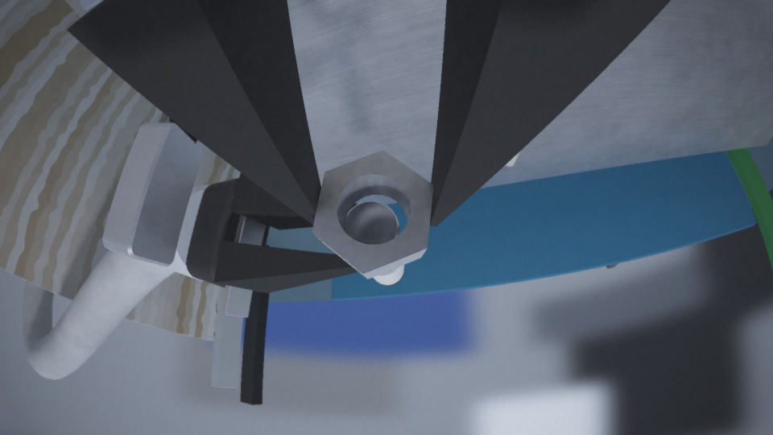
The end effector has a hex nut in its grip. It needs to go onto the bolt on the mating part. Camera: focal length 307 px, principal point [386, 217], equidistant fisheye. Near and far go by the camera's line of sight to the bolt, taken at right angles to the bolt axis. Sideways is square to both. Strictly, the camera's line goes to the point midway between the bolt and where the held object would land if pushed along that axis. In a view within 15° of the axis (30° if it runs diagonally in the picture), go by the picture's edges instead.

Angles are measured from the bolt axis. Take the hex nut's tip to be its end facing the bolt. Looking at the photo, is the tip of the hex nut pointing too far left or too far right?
It's pointing too far left.
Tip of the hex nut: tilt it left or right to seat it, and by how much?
Right by 2°
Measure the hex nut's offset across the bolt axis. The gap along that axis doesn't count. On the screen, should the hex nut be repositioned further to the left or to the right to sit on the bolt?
It should be repositioned further to the left.
